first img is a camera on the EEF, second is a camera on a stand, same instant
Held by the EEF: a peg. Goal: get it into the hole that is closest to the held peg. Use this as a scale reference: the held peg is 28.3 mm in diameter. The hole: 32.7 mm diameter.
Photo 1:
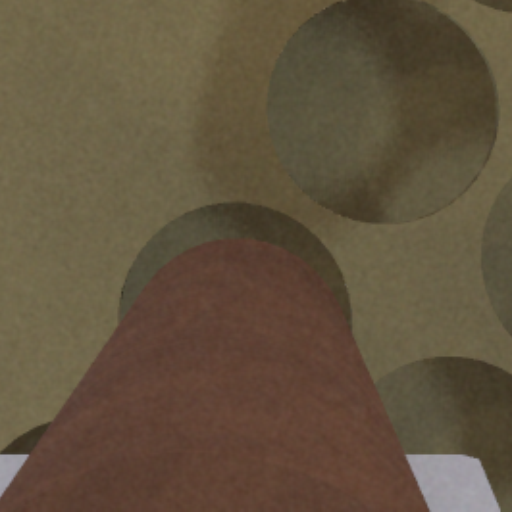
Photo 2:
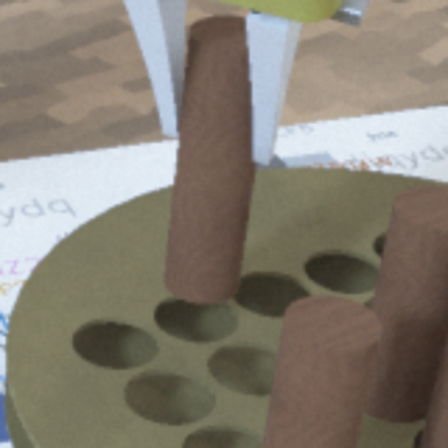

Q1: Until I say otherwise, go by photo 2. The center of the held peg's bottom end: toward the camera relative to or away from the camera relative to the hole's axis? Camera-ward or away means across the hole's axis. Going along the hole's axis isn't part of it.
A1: Toward
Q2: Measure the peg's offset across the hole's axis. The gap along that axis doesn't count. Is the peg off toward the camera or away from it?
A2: toward
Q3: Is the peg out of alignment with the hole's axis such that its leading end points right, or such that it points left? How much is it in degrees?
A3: 0.0°
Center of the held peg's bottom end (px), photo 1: (237, 352)
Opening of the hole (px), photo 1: (234, 320)
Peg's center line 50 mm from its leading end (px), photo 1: (226, 468)
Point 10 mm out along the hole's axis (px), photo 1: (233, 333)
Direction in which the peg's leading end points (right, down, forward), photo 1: [0.04, 0.11, 0.99]
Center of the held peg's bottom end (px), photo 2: (201, 282)
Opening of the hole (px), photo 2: (196, 317)
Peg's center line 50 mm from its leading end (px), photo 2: (216, 162)
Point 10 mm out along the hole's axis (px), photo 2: (199, 295)
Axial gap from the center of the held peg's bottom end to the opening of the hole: 17 mm
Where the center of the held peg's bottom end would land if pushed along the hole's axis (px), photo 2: (196, 319)
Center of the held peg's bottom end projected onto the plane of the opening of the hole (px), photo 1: (239, 328)
